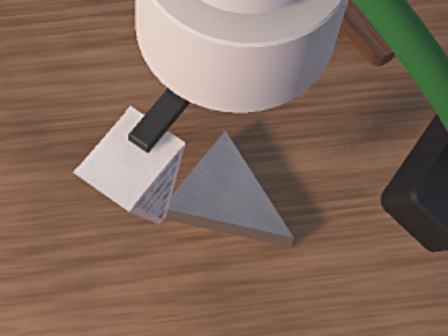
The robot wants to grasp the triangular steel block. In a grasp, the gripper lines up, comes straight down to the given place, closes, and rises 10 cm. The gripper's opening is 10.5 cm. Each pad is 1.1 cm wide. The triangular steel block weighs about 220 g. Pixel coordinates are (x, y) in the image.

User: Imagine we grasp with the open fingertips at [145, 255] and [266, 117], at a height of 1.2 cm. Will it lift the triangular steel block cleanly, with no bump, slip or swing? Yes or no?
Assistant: Yes
